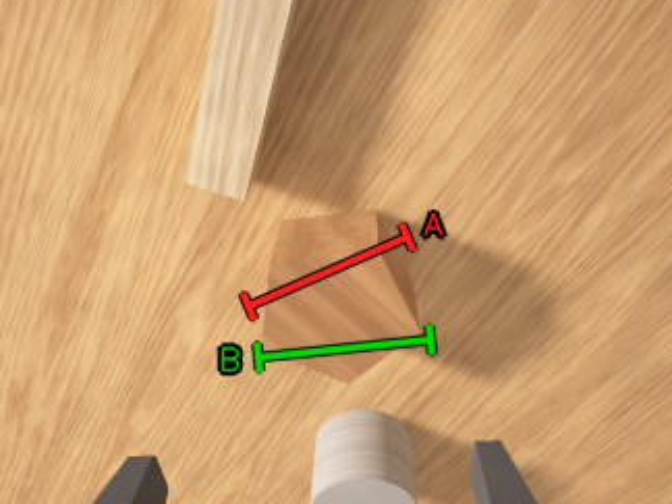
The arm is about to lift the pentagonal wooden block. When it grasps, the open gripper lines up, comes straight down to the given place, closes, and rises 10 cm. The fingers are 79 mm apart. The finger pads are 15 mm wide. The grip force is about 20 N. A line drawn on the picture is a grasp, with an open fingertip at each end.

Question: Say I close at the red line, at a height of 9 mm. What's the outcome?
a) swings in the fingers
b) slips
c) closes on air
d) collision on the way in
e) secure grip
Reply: e
